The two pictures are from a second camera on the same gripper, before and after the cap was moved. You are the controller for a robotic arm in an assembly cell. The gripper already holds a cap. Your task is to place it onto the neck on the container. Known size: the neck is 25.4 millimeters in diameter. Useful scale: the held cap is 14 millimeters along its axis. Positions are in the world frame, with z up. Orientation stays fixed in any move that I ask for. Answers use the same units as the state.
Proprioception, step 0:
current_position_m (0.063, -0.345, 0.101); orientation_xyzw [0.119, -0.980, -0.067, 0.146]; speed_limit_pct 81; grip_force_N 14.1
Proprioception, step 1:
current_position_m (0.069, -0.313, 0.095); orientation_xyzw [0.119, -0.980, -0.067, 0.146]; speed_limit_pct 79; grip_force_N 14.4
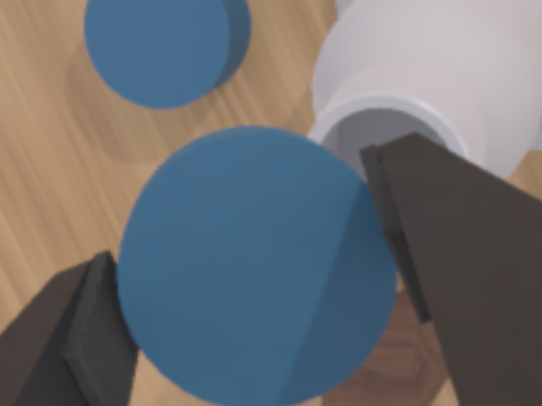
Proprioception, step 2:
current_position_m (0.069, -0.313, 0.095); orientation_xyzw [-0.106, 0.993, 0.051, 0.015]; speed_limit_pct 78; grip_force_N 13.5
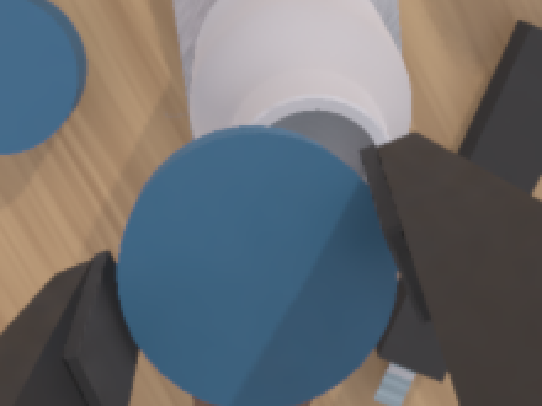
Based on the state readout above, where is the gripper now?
(0.069, -0.313, 0.095)
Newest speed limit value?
78%
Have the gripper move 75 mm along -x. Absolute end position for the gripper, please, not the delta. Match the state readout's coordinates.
(-0.006, -0.313, 0.095)
